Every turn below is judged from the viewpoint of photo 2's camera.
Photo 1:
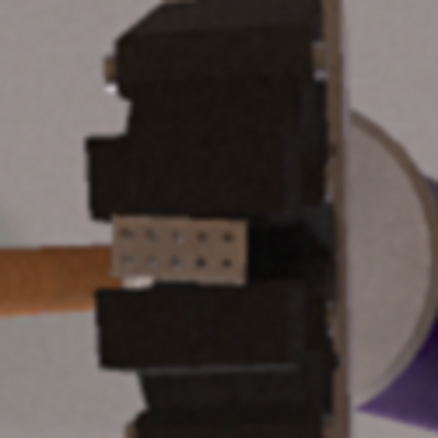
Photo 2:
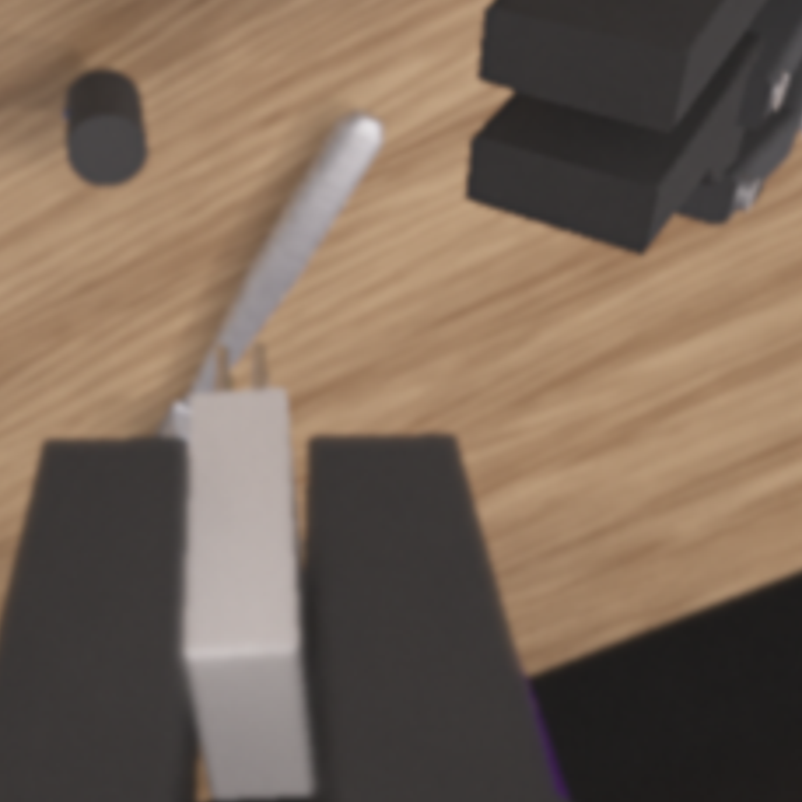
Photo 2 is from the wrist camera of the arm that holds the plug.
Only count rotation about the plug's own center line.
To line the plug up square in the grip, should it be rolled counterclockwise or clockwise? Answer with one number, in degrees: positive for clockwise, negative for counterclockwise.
5
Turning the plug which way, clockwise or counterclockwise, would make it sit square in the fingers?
Clockwise
